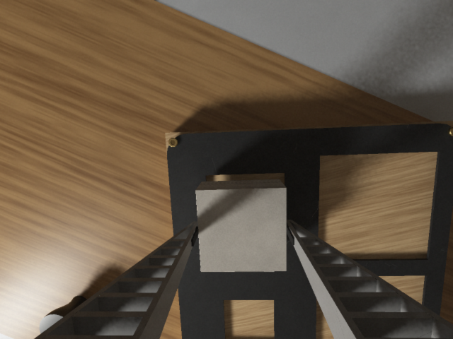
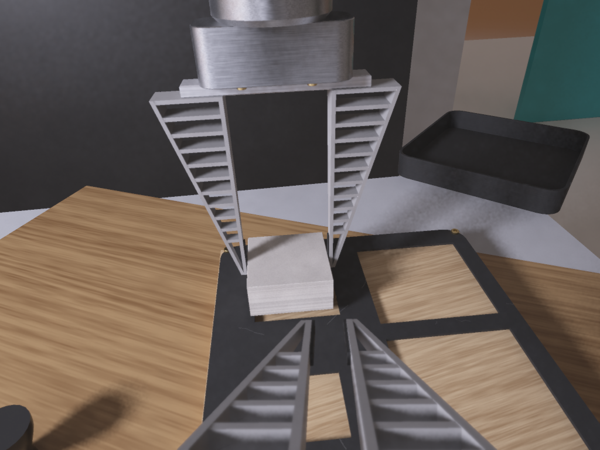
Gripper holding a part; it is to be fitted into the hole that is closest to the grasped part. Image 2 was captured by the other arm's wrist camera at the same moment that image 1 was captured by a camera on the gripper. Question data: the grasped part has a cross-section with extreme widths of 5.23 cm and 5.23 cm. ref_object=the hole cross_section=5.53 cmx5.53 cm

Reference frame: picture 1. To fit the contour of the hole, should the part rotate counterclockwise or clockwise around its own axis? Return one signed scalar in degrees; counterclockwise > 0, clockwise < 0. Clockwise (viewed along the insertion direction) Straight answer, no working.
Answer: 0

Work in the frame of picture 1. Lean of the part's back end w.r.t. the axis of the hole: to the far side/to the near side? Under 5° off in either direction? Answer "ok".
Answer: ok

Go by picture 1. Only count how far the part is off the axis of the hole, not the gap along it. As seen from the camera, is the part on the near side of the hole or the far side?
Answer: far

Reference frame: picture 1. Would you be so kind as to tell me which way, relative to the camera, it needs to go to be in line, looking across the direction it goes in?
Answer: Toward the camera

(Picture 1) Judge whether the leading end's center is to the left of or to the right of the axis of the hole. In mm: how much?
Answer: Left, 3.5 mm

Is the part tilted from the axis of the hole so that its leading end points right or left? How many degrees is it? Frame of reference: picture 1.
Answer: 0°
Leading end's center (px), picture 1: (241, 217)
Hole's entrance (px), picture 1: (246, 212)
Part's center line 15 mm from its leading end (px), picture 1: (241, 225)
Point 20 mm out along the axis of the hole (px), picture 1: (247, 222)
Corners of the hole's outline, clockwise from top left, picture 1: (205, 175), (285, 172), (285, 247), (209, 248)
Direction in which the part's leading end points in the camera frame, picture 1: [0.05, -0.16, 0.99]
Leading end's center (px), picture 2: (289, 285)
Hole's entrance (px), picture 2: (294, 289)
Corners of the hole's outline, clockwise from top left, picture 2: (254, 267), (328, 261), (340, 314), (254, 322)
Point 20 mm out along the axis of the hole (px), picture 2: (293, 266)
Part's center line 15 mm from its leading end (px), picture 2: (288, 268)
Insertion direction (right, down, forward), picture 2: [0.03, 0.83, 0.55]
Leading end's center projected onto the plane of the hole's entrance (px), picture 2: (289, 291)
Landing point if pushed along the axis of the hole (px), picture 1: (241, 214)
